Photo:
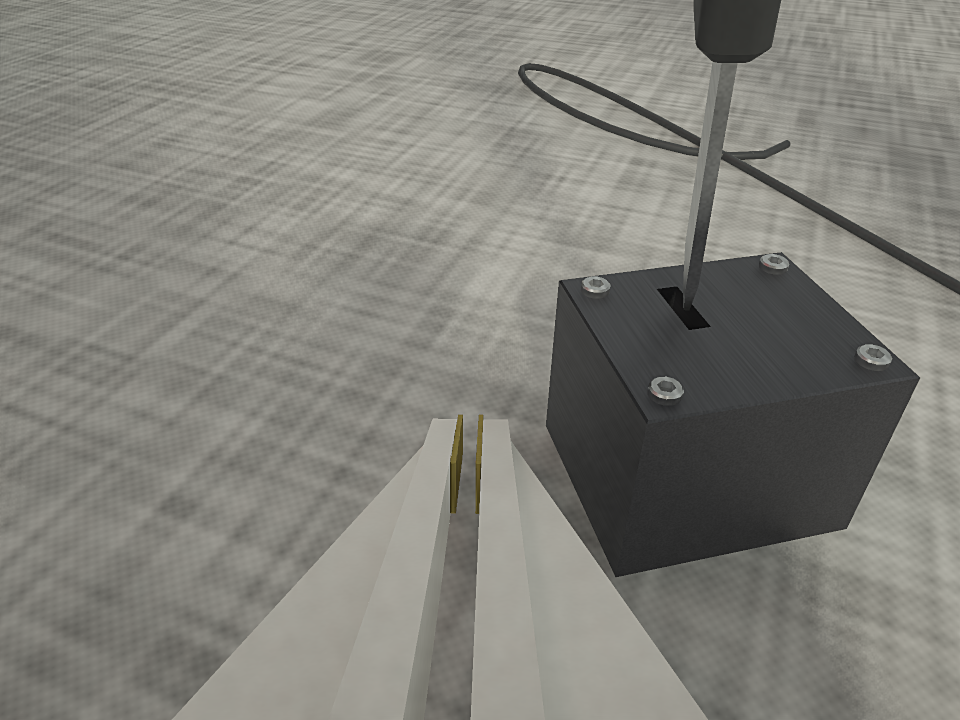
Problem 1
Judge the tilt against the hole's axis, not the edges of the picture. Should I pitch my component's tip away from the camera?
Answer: No.
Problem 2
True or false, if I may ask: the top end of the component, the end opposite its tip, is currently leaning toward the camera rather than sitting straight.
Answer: True
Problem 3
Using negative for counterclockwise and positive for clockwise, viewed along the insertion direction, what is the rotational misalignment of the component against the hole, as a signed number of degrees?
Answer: +24°
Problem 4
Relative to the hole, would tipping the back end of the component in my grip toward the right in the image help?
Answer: Yes
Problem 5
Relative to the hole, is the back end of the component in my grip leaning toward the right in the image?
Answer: No
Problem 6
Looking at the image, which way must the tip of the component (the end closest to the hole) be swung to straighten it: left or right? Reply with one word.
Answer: left
